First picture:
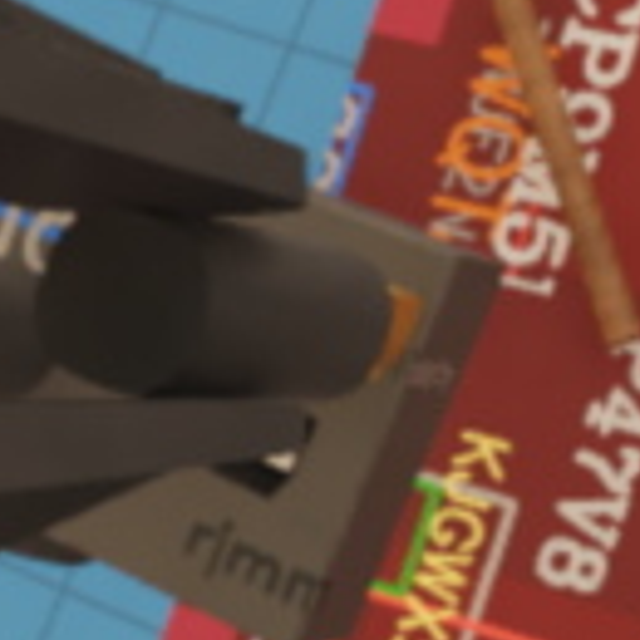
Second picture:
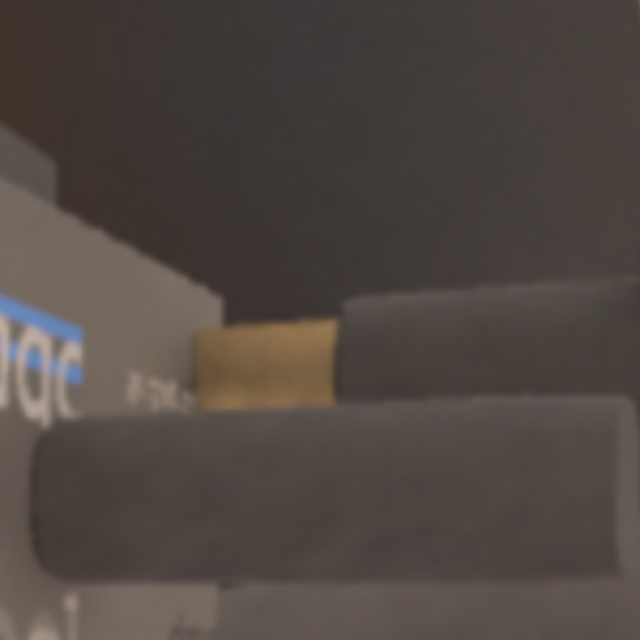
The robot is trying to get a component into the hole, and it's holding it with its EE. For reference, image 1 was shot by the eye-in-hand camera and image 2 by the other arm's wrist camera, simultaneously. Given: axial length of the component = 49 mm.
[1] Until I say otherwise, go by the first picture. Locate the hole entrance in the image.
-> [255, 442]
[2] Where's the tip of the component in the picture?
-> [363, 323]
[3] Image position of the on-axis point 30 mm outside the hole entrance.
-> [110, 450]
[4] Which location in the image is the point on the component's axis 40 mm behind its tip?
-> [176, 305]
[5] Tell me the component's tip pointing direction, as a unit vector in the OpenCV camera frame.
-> [0.45, -0.06, 0.89]
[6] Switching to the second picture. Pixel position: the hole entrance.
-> [181, 526]
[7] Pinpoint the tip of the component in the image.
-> [208, 381]
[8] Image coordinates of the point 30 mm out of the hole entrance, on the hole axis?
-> [569, 520]
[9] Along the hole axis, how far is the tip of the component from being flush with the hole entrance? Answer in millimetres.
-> 0 mm
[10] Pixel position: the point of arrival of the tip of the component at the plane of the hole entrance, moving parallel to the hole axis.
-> [203, 381]
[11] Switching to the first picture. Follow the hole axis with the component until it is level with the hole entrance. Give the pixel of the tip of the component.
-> [364, 324]
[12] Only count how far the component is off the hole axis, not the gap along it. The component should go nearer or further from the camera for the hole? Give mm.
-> Further, 9 mm.
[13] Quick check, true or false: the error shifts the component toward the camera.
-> True
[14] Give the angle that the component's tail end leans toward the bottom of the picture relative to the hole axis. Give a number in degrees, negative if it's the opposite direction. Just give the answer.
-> 0.0
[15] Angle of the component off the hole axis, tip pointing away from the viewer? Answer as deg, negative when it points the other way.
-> 0.0
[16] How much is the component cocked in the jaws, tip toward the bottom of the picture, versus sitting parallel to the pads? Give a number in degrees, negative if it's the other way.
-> 0.0
